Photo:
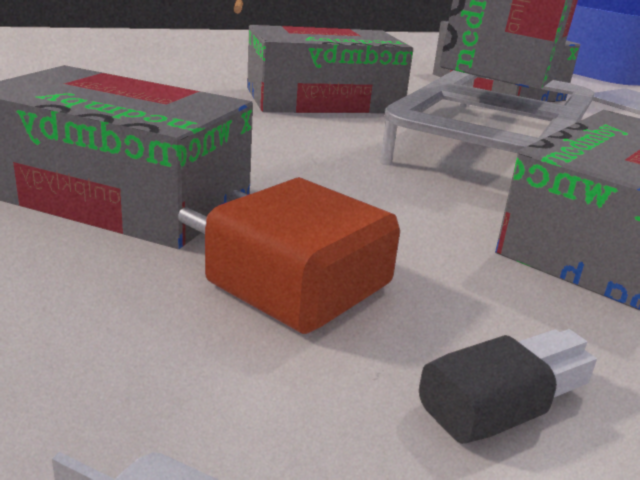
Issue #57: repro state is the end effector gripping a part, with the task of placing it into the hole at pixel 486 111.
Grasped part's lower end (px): [497, 73]
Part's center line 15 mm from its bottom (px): [506, 38]
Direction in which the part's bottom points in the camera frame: [-0.13, 0.89, 0.43]
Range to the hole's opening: 27.7 cm
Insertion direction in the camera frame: [-0.09, 0.89, 0.45]
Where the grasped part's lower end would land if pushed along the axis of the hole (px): [493, 97]
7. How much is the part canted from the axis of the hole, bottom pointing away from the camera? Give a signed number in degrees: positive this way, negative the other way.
-2
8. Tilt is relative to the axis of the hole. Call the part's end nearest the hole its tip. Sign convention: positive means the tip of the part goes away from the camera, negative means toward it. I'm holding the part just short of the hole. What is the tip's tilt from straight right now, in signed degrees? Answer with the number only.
-2
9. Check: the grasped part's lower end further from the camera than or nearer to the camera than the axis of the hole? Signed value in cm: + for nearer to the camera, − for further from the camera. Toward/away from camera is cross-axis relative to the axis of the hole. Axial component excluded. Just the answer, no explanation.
-2.64
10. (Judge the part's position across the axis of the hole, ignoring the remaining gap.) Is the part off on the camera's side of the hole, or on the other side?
the other side
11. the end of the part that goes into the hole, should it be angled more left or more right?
right
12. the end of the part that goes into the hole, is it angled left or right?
left
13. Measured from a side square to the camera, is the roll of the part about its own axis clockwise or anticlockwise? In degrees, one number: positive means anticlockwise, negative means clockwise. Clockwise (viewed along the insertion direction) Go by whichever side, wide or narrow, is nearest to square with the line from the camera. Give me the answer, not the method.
-12
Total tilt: 3°
